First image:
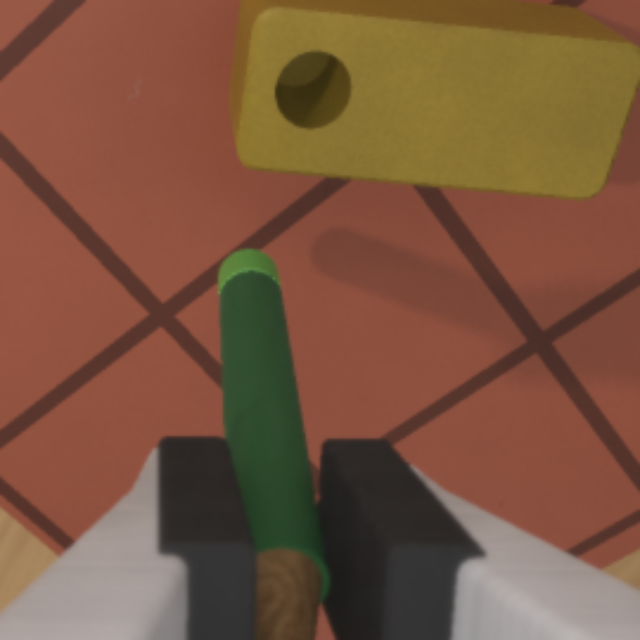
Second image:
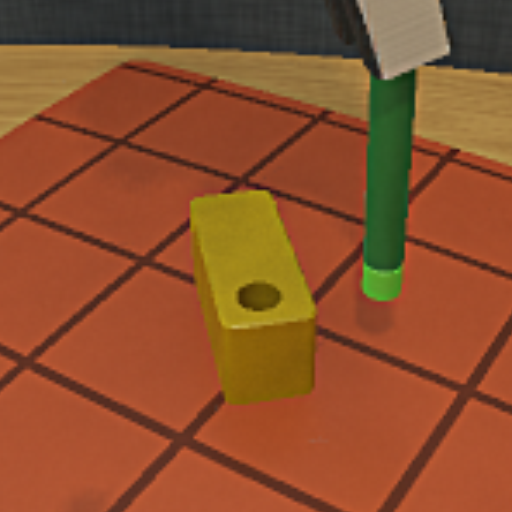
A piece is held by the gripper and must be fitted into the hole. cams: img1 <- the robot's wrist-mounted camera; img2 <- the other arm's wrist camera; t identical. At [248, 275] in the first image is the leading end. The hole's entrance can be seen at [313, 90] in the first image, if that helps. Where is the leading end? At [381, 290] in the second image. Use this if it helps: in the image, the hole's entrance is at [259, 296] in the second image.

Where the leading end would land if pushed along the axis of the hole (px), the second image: [381, 295]
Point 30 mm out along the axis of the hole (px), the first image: [338, 148]
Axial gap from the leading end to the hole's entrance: 1.8 mm
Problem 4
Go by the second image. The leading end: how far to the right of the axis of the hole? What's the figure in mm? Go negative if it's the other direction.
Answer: 33.7
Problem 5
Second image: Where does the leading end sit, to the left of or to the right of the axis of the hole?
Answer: Right
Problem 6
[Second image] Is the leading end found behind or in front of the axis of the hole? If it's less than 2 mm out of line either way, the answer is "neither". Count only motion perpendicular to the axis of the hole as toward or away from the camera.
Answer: Behind
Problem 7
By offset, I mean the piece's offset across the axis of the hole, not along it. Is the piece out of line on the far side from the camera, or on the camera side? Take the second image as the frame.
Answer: On the far side from the camera, 2.8 mm.
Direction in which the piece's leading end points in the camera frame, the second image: [0.03, 0.69, 0.73]
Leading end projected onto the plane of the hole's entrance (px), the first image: [247, 271]
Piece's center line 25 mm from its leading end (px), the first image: [254, 335]
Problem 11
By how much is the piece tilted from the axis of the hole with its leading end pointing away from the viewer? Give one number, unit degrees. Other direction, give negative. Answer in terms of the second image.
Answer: 2
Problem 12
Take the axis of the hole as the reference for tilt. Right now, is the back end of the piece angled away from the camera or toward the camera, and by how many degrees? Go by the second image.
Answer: Toward the camera, 2 degrees
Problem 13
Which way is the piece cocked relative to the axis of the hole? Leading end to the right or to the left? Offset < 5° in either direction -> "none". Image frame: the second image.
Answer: none
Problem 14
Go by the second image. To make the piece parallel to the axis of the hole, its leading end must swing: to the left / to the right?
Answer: Left
